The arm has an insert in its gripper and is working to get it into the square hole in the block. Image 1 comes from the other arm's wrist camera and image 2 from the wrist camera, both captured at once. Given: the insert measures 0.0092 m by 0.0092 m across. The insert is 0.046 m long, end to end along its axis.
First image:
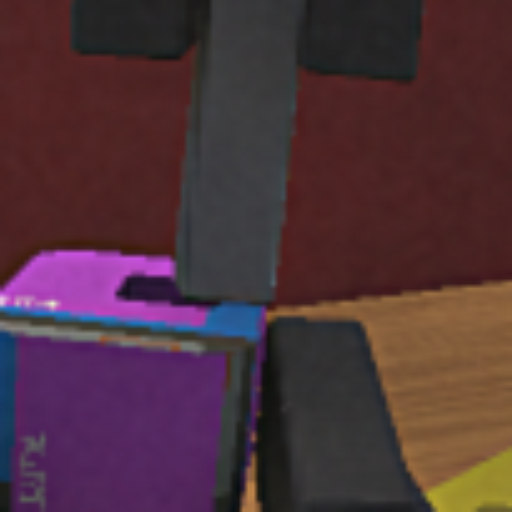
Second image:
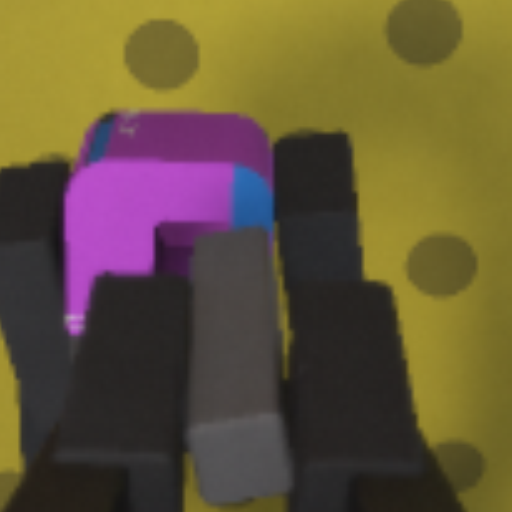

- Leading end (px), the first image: (221, 292)
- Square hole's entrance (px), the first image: (171, 290)
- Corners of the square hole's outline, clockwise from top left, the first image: (128, 272), (228, 283), (219, 310), (111, 298)
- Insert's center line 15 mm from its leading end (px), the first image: (237, 143)
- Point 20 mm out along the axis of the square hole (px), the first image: (186, 91)
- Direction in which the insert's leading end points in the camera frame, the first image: [-0.08, 0.95, 0.30]
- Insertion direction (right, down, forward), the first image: [-0.06, 0.95, 0.31]
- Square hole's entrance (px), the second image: (195, 259)
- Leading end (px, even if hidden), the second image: (235, 261)
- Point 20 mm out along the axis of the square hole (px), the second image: (188, 337)
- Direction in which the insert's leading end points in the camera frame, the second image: [0.01, -0.45, 0.89]
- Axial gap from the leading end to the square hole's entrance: 0.0 cm
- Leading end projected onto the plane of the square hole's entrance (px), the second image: (235, 260)
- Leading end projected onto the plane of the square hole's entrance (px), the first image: (221, 295)
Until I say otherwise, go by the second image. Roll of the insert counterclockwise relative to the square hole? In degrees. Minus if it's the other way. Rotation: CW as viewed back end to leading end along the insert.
13
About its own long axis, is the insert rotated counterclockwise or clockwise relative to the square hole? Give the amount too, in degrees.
13° counterclockwise
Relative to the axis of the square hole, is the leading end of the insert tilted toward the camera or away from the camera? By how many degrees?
1° away
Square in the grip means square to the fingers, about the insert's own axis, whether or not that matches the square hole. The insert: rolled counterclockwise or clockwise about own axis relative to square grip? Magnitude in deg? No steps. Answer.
13° counterclockwise
